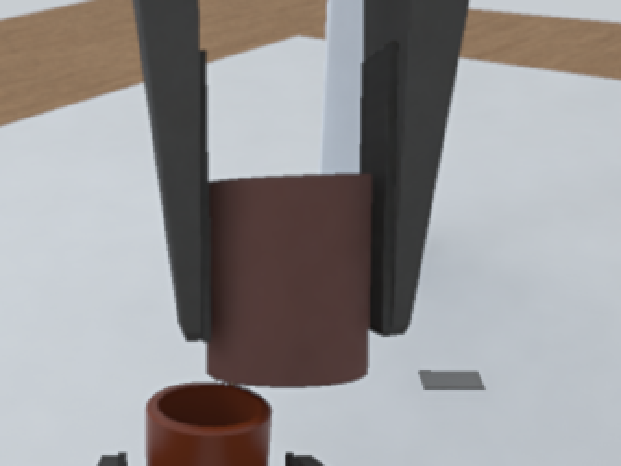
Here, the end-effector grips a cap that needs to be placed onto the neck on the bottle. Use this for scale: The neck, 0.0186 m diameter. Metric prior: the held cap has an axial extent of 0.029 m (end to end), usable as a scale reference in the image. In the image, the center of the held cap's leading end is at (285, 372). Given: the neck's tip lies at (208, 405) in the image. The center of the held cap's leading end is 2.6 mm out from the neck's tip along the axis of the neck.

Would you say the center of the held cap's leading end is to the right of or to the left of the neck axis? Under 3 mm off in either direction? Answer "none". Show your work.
Leading end at (285, 372), neck at (208, 405)
Gap along the axis ≈ 2.6 mm
Pushed straight on, it lands at (284, 388)
Its miss has a component of 75.0 px to the right
Scale that way ≈ 6.72 px/mm
Offset = 75.0 / 6.72 = 11.2 mm
Answer: Right
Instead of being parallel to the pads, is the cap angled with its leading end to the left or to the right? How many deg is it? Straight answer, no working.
0 degrees
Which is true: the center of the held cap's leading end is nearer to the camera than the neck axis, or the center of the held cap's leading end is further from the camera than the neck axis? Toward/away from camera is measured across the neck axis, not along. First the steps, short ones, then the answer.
Leading end at (285, 372), neck at (208, 405)
Gap along the axis ≈ 2.6 mm
Pushed straight on, it lands at (284, 388)
Its miss has a component of 20.5 px further from the camera
Scale that way ≈ 2.66 px/mm
Offset = 20.5 / 2.66 = 7.7 mm
Answer: Further
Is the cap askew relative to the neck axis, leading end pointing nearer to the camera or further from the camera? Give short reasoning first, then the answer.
If it were straight, the cap would be seen about 68° from end-on
It's seen about 80° from end-on
Its tail end leans 80 - 68 = 12° further from the camera, so its leading end points nearer to the camera
Answer: Nearer
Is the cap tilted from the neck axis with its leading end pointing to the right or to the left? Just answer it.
Right
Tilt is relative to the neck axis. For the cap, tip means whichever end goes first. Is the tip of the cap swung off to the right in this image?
Yes.
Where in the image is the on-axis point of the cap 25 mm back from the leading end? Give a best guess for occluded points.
(286, 205)
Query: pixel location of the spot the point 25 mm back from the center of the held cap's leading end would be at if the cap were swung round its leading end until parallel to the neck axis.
(297, 208)
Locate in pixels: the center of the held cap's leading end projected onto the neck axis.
(208, 388)
